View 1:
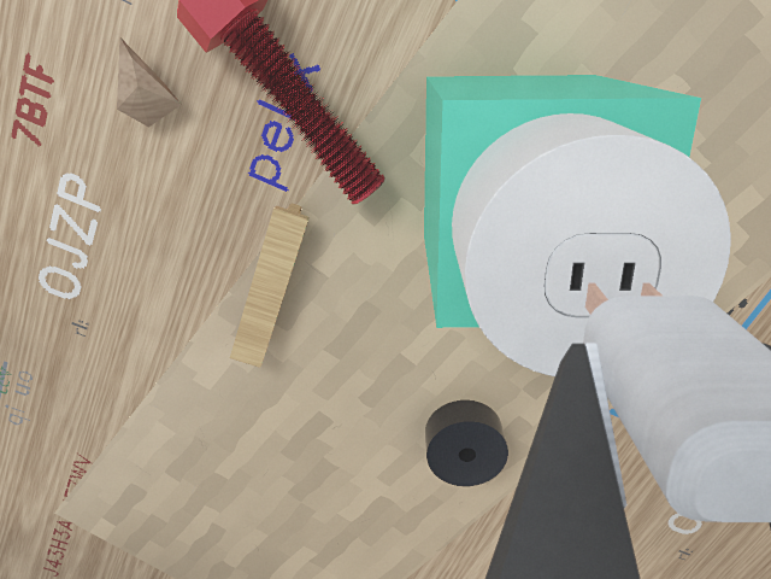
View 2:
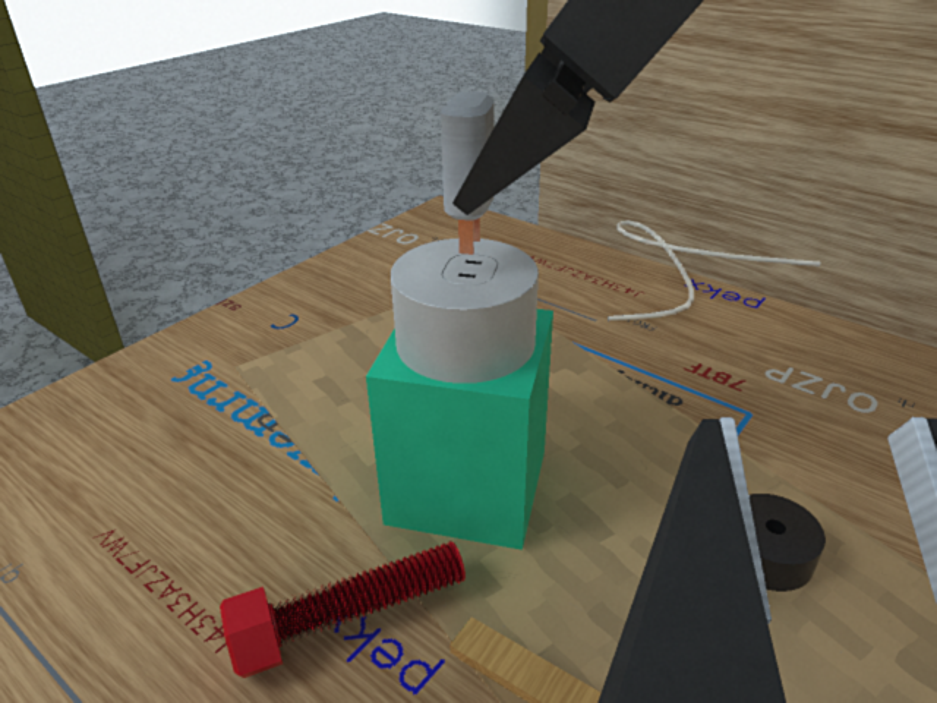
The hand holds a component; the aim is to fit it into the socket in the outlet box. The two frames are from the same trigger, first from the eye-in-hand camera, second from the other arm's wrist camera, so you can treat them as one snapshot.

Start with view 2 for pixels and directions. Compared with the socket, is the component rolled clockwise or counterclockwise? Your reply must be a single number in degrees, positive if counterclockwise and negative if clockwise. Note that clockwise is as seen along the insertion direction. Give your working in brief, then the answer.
Across its tip, its midline runs from (463, 246) to (476, 248)
Matched to the socket, that would run from (463, 246) to (476, 248)
So it's rolled about 0°
=> 0
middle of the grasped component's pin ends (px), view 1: (616, 294)
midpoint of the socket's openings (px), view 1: (602, 276)
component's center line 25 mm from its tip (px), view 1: (660, 346)
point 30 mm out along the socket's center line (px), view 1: (649, 332)
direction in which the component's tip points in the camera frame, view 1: [0.02, -0.41, 0.91]
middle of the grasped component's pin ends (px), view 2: (469, 247)
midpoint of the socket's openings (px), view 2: (470, 268)
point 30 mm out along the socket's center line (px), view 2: (469, 206)
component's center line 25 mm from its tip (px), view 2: (469, 193)
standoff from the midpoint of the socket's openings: 10.7 mm
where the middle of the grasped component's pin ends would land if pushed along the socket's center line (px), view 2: (470, 269)
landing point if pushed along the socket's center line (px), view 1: (601, 276)

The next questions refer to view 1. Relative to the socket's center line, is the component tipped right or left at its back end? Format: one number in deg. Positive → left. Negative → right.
0
